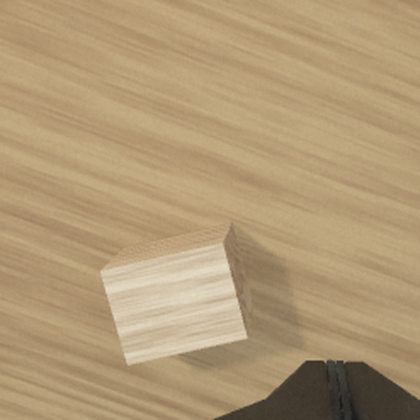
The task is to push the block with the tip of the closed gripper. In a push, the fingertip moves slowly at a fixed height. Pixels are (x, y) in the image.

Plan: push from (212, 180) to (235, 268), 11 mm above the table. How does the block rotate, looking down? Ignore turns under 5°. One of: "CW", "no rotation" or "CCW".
CW
